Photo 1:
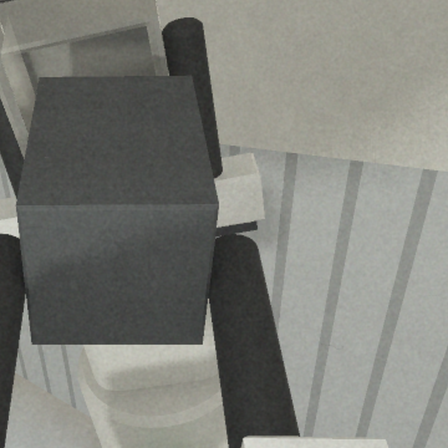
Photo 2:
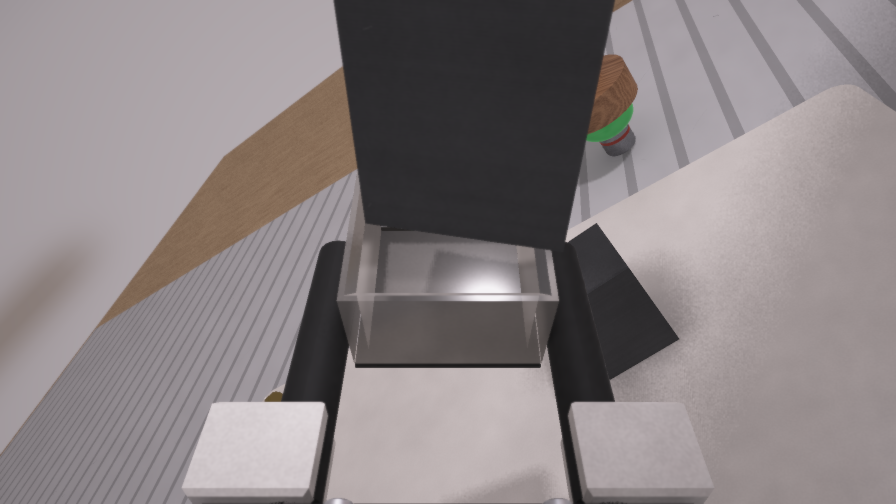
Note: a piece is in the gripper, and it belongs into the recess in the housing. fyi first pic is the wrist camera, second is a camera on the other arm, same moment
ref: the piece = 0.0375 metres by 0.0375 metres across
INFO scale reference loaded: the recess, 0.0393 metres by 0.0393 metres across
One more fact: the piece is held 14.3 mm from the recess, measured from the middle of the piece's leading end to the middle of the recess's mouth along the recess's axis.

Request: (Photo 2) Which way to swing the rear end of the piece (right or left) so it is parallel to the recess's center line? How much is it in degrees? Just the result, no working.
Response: 0°

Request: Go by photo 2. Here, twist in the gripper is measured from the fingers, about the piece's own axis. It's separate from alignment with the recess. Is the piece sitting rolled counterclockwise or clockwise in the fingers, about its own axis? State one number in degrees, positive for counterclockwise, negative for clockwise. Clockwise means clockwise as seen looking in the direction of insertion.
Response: 0

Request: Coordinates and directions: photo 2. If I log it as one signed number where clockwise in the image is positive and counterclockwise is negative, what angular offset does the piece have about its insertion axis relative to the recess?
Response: 12°

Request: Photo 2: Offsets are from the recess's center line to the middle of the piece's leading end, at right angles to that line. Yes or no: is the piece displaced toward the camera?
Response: Yes

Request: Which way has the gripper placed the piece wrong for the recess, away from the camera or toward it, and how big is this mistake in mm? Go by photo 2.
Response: Toward the camera, 2.0 mm.

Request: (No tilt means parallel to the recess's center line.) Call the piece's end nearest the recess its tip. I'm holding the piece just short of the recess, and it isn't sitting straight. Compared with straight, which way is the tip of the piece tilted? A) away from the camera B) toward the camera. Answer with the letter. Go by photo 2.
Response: B

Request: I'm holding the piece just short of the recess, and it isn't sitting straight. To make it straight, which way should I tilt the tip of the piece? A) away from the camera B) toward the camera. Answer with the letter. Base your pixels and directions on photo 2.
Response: A
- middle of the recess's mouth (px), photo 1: [89, 108]
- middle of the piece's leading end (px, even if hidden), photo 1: [115, 141]
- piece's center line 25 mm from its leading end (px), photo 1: [116, 195]
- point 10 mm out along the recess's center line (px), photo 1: [89, 129]
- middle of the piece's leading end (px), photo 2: [478, 180]
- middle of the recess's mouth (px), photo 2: [447, 219]
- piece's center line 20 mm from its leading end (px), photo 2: [482, 93]
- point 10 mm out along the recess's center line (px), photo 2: [447, 188]
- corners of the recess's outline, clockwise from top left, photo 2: [371, 162], [524, 162], [540, 287], [354, 287]
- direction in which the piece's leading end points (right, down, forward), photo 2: [0.00, 0.71, 0.70]
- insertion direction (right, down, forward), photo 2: [0.00, 0.63, 0.77]
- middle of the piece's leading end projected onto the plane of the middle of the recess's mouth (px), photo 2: [475, 226]
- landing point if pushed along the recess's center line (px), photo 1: [113, 110]

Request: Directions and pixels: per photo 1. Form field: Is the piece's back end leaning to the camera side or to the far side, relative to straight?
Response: The back end leans 6° to the camera side.

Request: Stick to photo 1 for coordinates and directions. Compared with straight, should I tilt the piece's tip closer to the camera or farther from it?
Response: Closer to the camera.
